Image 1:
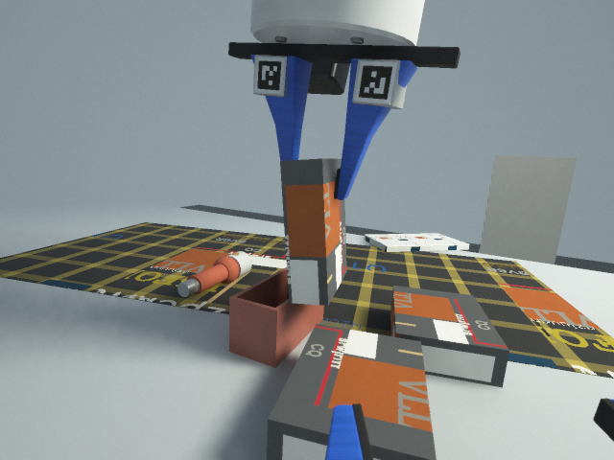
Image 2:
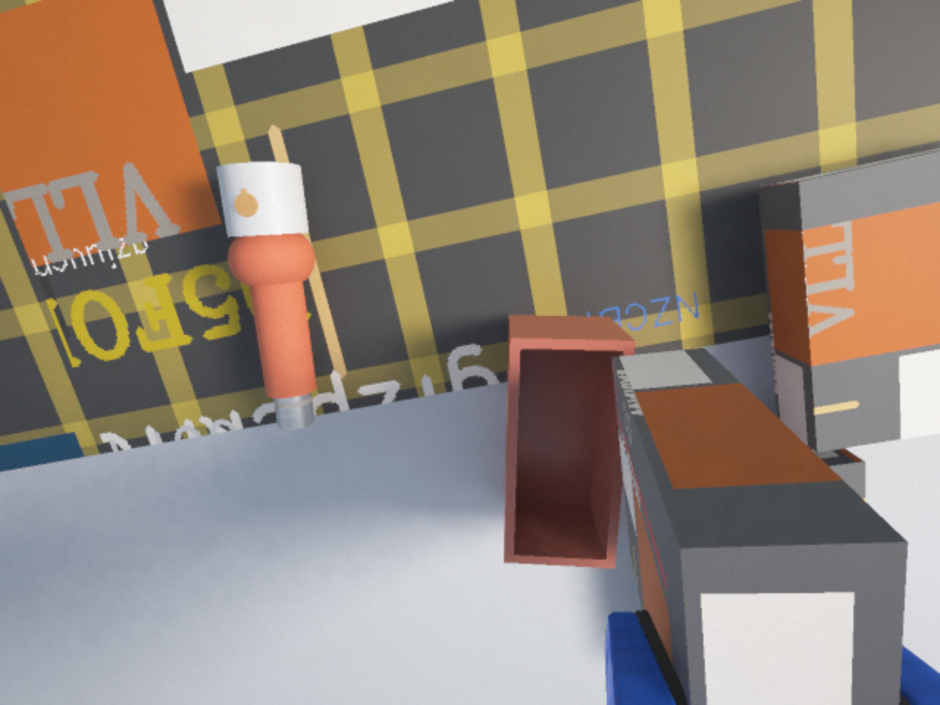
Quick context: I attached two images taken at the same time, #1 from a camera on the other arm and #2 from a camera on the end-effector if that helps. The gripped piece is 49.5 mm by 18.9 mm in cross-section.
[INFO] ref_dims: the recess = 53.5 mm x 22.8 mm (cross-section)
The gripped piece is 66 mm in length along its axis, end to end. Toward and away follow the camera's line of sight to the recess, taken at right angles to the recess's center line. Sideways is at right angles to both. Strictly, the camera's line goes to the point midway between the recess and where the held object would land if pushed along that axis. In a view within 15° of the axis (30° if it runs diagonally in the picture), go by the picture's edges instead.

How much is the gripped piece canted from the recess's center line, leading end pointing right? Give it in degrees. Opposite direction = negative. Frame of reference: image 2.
5.7

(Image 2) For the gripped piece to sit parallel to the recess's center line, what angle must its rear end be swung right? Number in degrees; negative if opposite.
5.7

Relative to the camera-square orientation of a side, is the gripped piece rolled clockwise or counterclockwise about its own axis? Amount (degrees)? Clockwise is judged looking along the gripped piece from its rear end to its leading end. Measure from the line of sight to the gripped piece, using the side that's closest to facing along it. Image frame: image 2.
16.6° clockwise

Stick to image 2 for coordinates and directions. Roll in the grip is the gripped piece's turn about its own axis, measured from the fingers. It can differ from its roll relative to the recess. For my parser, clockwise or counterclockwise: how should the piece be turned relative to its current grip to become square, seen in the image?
clockwise

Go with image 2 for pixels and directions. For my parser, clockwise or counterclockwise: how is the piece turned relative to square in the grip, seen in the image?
counterclockwise

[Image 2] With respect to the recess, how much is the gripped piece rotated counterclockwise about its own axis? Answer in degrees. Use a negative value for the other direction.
9.4
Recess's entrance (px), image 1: (282, 285)
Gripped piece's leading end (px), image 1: (321, 285)
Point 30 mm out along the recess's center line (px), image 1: (284, 232)
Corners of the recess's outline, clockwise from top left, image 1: (236, 297), (288, 268), (321, 275), (275, 307)
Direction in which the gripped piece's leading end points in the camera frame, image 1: [0.05, 0.98, 0.19]
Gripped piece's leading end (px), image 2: (664, 457)
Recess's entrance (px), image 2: (565, 459)
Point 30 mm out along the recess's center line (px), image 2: (584, 534)
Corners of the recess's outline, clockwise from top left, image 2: (520, 348), (623, 350), (606, 559), (513, 555)
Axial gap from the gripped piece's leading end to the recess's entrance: 3.4 mm
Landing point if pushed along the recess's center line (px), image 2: (660, 451)
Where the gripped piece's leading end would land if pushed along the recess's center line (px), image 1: (320, 291)

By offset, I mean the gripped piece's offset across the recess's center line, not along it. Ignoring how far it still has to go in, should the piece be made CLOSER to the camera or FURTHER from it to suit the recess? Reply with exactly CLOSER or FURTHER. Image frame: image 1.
FURTHER

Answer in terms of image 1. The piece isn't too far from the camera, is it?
No, it isn't.
